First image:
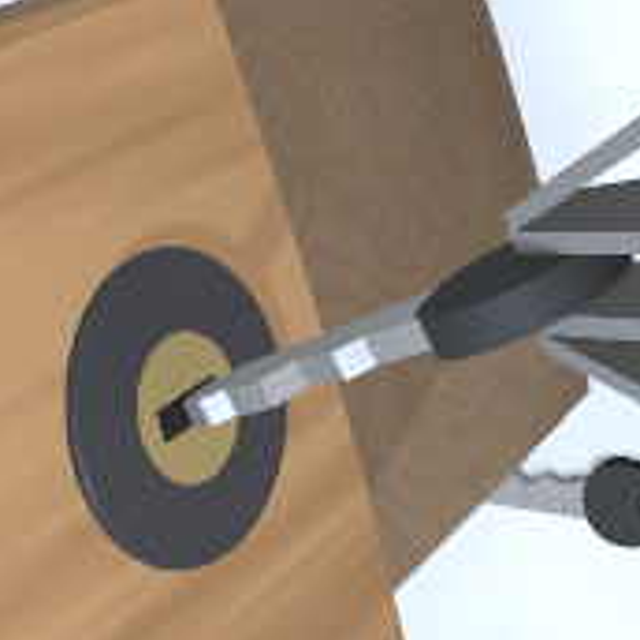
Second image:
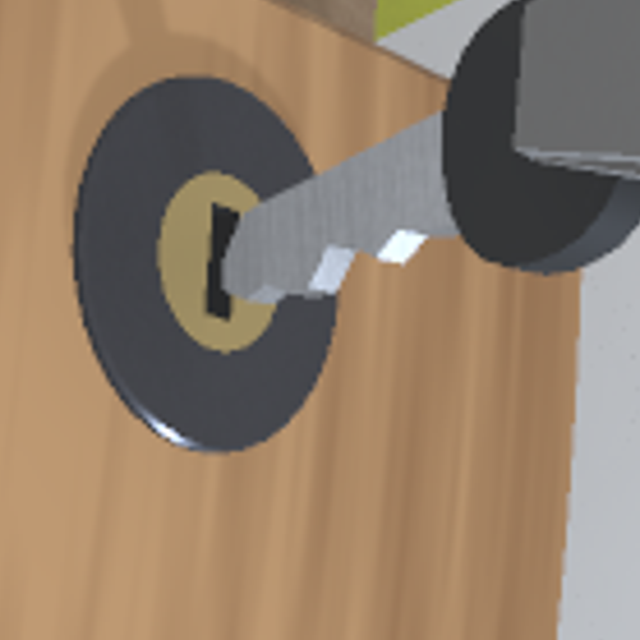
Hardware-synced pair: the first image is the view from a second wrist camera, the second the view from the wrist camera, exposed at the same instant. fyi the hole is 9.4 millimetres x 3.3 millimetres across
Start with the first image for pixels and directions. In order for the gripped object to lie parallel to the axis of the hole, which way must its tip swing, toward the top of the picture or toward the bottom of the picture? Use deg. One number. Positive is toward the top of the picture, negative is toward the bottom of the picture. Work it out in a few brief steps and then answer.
Tip at (196, 409)
30 mm back along its center line: (459, 308)
If it were straight, that would be at (465, 398)
The difference has a component of 90.5 px toward the top of the picture
At about 12.38 px/mm, that's 90.5 / 12.38 = 7.3 mm
Its tail end leans asin(7.3 / 30) = 14° that way, so its tip points toward the bottom of the picture
So: 14
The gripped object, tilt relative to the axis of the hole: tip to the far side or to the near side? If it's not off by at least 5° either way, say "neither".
neither
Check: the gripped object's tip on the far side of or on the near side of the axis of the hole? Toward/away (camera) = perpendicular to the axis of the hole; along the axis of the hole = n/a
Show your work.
The first image: tip at (196, 409), hole at (189, 408)
The second image: tip at (237, 277), hole at (221, 261)
Let g be the gap along the axis, d the offset away from the first image's camera, and s the offset downward in the first image
s ≈ 0.1 mm
In the first image it looks 0.6 mm out along the axis: 0.74 g + 0.67 d = 0.6
In the second image it looks 1.4 mm across the axis (down is positive): -0.76 d + 0.65 s = 1.4
Solving: g = 2.4 mm, d = -1.8 mm
So: Near side
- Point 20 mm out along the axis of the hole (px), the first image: (356, 401)
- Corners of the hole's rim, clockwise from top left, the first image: (155, 412), (213, 372), (223, 403), (165, 444)
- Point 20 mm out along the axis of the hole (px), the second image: (412, 235)
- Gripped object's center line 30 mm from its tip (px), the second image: (484, 162)
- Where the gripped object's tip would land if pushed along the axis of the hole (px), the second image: (215, 280)
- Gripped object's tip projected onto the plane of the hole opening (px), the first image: (177, 409)
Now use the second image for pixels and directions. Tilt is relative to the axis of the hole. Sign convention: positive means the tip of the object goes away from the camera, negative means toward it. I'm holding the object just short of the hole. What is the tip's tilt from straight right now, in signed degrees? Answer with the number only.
9
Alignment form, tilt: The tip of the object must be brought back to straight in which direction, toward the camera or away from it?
The tip must be brought back 9° toward the camera.
